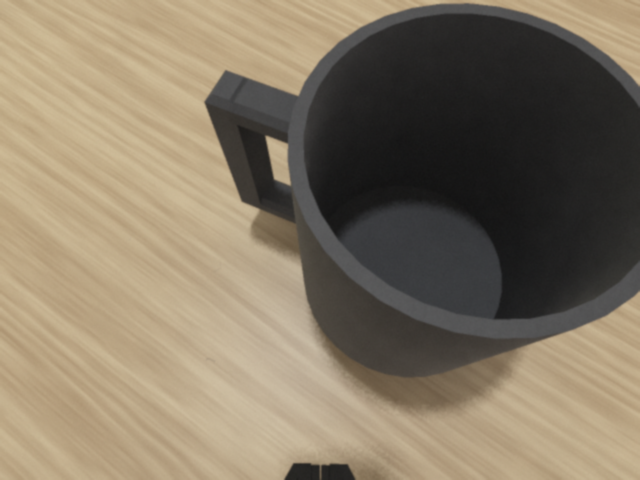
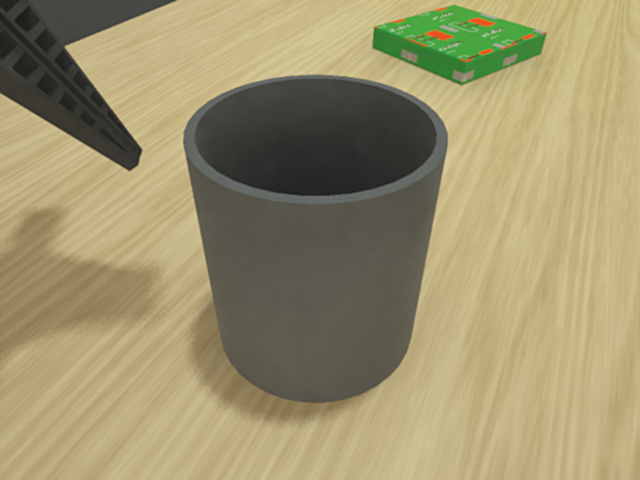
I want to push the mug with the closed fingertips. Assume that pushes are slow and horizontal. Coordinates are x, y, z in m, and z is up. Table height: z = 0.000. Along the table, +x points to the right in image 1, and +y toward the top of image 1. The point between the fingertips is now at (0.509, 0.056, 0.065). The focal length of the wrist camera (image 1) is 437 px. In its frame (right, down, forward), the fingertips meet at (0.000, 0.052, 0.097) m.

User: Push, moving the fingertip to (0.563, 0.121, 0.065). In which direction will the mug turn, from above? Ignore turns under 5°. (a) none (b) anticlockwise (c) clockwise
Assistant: b

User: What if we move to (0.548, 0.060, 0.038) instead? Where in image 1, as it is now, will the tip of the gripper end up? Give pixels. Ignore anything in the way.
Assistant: (456, 445)

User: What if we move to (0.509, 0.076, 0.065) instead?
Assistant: (320, 381)

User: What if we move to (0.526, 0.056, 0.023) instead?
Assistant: (372, 455)

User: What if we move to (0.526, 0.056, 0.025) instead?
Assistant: (375, 456)
